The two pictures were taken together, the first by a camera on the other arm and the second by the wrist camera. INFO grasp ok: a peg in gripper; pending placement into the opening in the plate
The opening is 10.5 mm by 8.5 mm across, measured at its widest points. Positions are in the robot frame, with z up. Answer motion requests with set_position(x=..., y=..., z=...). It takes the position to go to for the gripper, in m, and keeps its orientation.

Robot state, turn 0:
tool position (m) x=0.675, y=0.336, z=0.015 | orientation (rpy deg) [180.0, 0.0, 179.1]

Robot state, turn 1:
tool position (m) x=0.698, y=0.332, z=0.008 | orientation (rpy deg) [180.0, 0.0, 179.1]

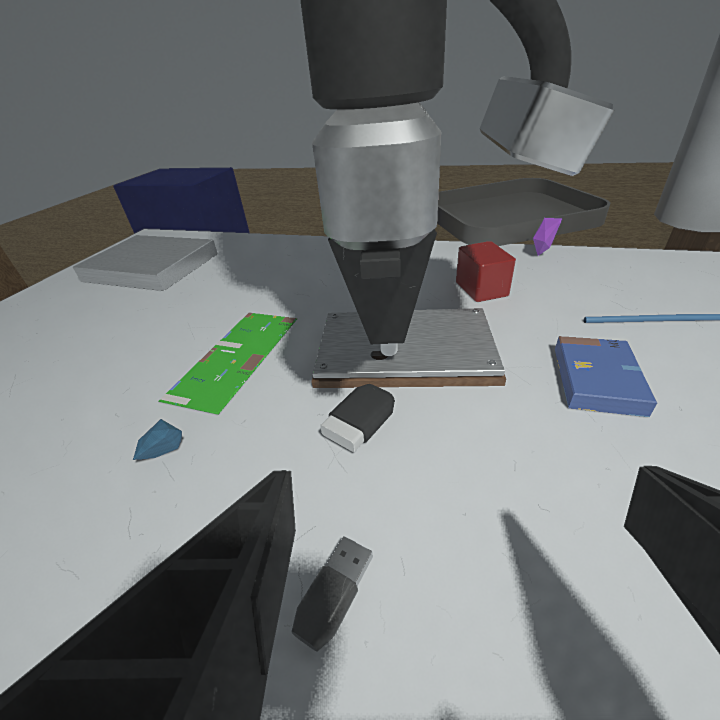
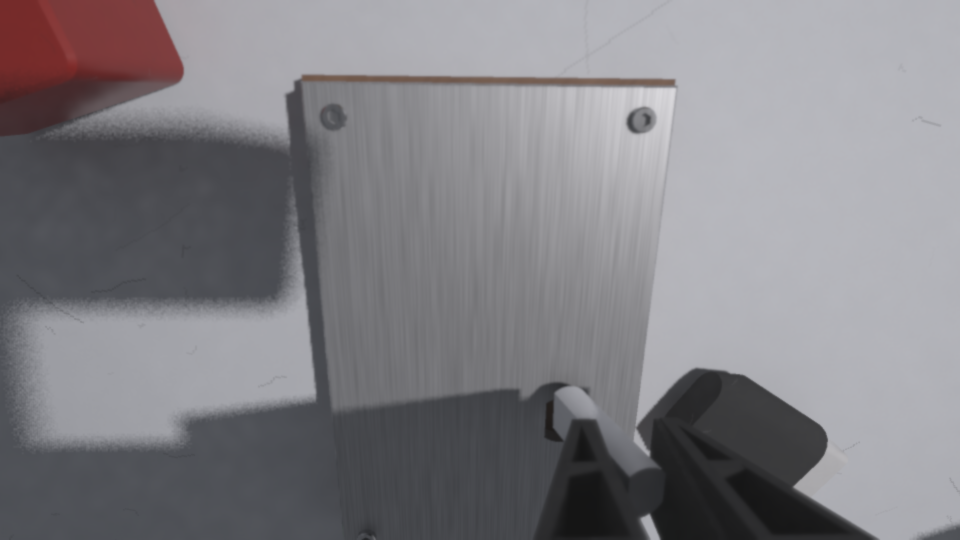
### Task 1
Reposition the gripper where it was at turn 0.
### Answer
set_position(x=0.675, y=0.336, z=0.015)

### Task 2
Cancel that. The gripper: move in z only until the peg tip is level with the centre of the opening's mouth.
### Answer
set_position(x=0.698, y=0.332, z=0.004)
